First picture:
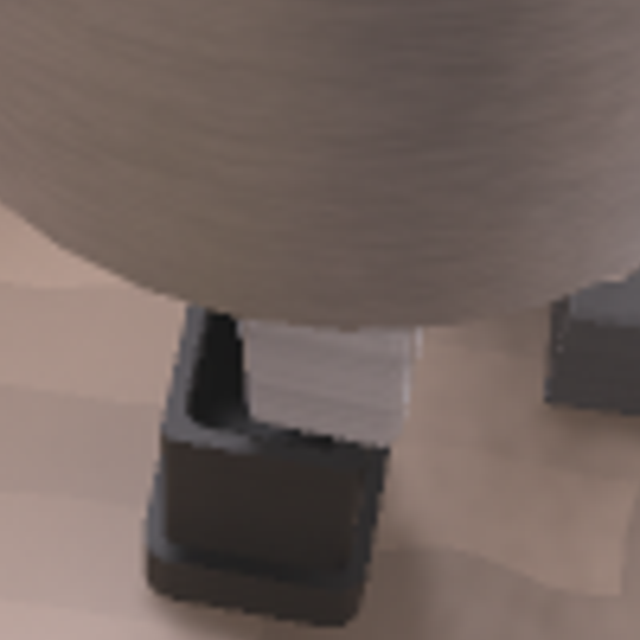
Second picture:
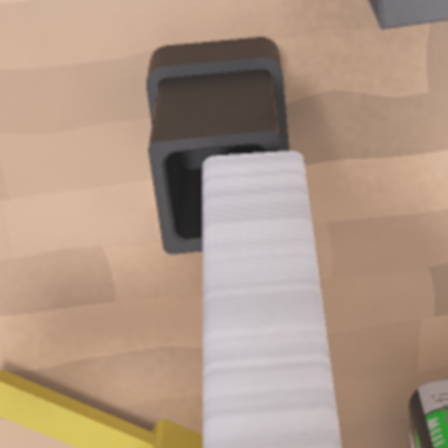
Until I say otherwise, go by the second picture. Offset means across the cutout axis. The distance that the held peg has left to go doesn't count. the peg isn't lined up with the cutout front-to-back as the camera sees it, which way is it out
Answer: forward, toward the camera

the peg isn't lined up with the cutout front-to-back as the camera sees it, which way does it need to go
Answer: back, away from the camera

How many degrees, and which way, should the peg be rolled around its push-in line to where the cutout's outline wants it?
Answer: 1.9° counterclockwise.

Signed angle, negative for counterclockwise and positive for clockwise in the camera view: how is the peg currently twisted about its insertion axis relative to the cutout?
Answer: 1.9°

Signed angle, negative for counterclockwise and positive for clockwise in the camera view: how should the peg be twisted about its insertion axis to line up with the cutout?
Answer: -1.9°

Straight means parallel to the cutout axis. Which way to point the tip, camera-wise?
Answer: Away from the camera.

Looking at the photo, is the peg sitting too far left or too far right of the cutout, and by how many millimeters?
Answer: Too far right, 5 mm

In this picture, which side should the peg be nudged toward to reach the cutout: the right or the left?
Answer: It should be nudged toward the left.

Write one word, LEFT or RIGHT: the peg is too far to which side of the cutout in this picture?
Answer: RIGHT
